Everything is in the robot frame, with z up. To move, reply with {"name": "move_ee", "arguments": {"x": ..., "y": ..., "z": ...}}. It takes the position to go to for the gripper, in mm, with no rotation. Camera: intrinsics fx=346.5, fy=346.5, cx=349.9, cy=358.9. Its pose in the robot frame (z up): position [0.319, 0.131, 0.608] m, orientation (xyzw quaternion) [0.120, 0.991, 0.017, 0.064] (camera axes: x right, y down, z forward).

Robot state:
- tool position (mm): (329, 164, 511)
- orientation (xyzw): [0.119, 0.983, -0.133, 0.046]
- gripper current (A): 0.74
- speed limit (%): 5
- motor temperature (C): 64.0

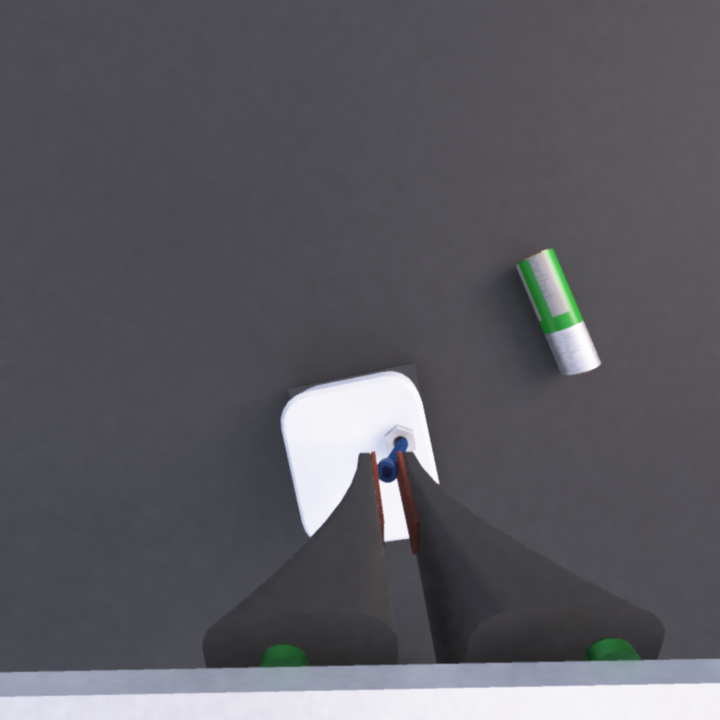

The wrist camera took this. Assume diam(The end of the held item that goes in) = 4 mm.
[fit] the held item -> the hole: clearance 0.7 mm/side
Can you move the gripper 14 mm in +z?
{"name": "move_ee", "arguments": {"x": 329, "y": 164, "z": 525}}
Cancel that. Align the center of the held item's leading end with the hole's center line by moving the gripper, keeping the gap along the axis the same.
{"name": "move_ee", "arguments": {"x": 330, "y": 164, "z": 511}}
